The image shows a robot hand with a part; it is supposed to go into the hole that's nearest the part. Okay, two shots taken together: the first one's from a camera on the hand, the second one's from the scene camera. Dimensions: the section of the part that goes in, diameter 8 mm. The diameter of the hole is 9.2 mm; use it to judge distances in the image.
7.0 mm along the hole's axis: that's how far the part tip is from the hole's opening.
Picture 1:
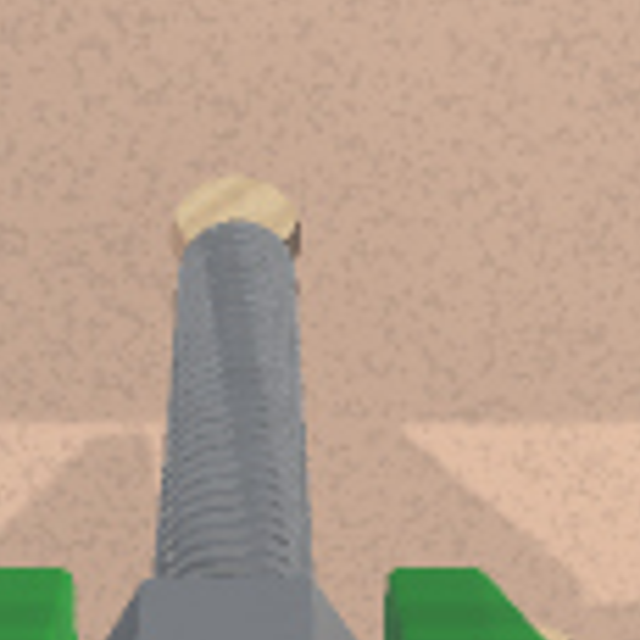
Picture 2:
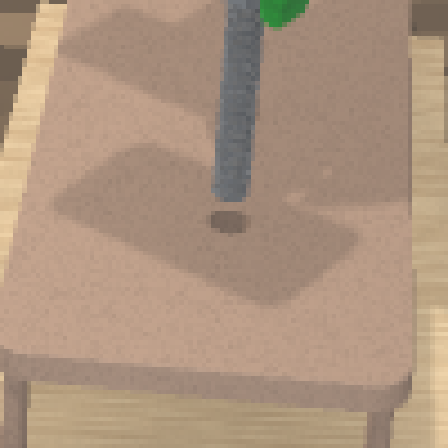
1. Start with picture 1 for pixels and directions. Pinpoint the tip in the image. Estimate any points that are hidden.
[237, 272]
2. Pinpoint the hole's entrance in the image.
[235, 237]
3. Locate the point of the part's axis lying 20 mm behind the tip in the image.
[235, 415]
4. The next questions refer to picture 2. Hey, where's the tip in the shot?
[230, 193]
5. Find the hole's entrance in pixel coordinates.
[229, 221]
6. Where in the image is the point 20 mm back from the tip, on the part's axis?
[237, 108]
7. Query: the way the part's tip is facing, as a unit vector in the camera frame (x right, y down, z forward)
[-0.08, 0.92, 0.38]
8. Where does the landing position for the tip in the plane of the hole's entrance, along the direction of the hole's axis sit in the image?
[227, 222]
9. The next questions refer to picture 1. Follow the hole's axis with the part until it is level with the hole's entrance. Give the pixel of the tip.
[237, 231]
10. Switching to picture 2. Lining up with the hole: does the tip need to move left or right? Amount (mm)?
0.4 mm right
